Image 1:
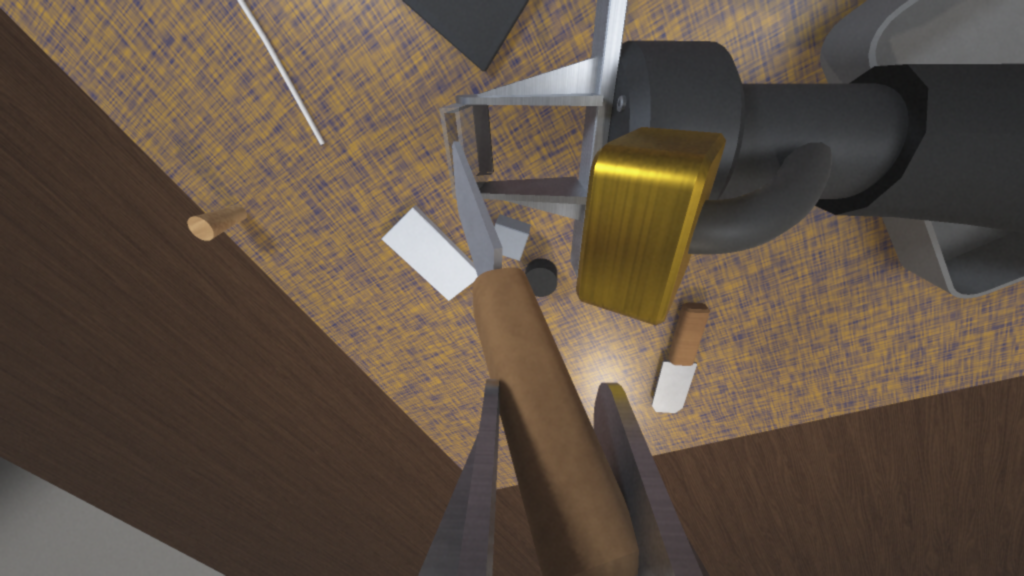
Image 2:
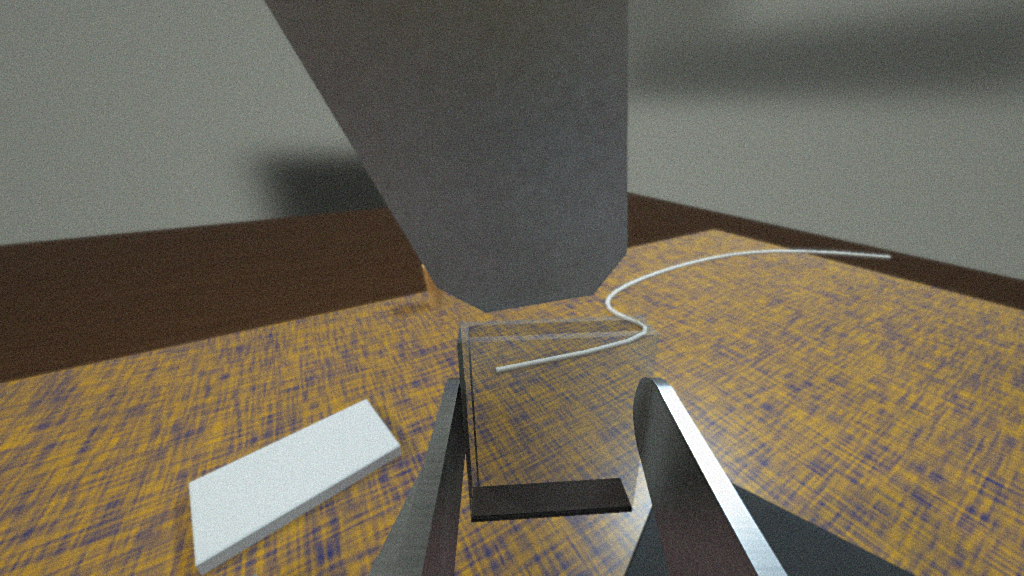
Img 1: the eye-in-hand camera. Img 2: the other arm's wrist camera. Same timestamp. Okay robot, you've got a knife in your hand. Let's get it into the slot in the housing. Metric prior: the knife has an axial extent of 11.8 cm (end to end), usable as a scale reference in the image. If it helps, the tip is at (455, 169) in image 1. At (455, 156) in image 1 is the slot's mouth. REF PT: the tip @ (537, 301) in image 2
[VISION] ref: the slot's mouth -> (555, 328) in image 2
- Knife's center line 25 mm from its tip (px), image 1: (468, 207)
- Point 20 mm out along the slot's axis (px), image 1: (435, 171)
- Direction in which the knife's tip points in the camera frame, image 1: [-0.27, -0.70, 0.66]
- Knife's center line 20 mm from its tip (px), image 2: (506, 193)
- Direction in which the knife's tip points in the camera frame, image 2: [0.24, 0.65, 0.73]
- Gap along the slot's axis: 5 mm
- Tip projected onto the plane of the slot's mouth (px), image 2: (537, 332)
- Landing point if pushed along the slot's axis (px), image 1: (459, 165)

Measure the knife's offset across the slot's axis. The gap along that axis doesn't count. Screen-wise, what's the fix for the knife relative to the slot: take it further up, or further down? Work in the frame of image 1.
Take it further up on the screen.

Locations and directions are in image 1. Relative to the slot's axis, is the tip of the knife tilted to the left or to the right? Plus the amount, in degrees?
26° left

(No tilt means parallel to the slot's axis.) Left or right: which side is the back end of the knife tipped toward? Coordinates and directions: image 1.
Right

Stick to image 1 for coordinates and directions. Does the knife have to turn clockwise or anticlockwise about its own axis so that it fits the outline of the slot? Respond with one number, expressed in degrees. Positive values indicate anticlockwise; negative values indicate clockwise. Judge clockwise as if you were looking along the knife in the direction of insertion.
6

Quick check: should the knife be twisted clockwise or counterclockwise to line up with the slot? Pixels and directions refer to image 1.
counterclockwise

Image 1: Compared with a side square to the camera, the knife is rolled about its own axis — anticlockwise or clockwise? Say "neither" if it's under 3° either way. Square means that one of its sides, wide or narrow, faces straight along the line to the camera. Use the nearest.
Clockwise

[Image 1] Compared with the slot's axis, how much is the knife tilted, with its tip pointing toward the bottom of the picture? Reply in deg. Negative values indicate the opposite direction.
-13

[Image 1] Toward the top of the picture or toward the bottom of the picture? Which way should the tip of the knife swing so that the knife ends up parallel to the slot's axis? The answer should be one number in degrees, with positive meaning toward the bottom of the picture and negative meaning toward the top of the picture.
13

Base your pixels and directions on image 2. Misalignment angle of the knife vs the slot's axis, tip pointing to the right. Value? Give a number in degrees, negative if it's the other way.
10
